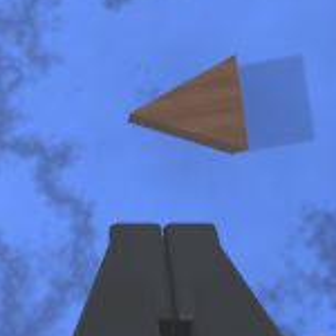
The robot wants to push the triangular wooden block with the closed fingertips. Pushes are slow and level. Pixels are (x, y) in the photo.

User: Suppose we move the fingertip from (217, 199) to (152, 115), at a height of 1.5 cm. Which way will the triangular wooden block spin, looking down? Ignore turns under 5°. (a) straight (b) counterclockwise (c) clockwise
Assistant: c

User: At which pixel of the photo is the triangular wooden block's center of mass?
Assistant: (198, 110)

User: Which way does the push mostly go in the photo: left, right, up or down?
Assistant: up
